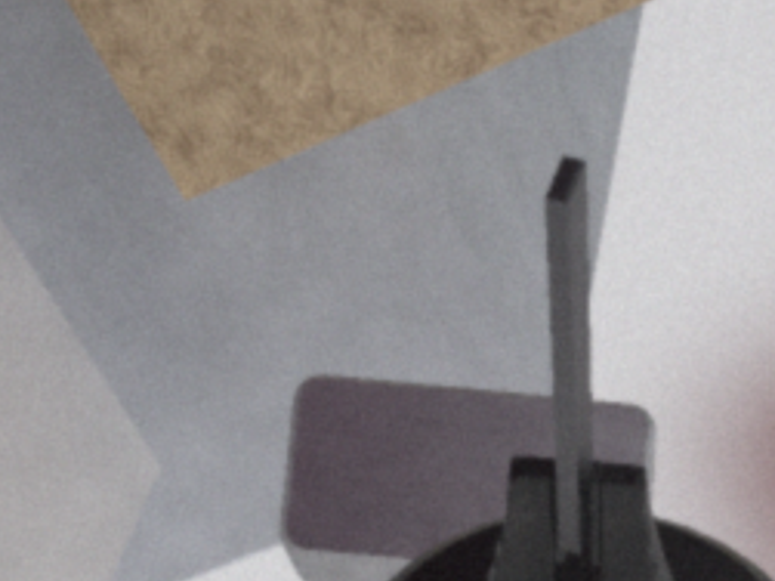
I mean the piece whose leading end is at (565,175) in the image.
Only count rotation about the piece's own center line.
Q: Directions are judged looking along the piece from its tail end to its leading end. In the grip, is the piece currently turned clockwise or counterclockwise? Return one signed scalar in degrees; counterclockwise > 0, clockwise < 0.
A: 11

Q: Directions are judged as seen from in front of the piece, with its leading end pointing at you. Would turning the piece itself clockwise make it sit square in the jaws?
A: no
